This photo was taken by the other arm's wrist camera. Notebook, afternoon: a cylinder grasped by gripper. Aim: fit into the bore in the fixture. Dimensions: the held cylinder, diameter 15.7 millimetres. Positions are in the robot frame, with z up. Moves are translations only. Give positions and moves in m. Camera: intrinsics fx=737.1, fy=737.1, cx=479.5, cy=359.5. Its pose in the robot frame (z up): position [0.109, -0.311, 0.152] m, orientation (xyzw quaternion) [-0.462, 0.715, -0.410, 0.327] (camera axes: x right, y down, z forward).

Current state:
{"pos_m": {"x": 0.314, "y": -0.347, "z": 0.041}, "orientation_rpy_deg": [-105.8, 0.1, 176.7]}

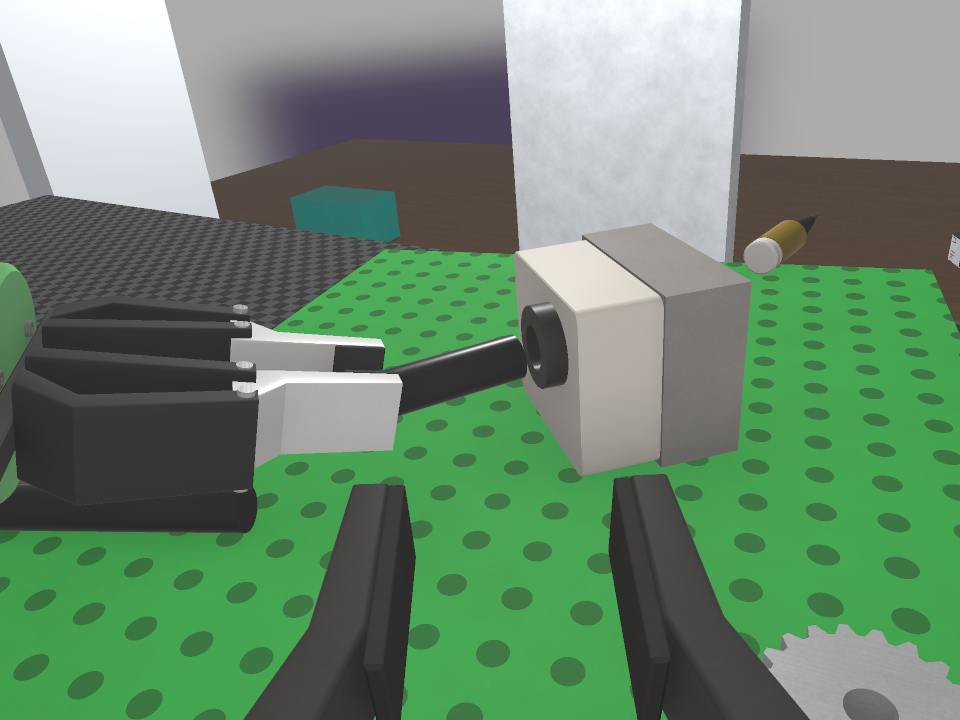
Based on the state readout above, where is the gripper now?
{"x": 0.314, "y": -0.347, "z": 0.041}
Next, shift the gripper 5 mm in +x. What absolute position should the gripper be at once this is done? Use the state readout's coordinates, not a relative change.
{"x": 0.319, "y": -0.347, "z": 0.041}
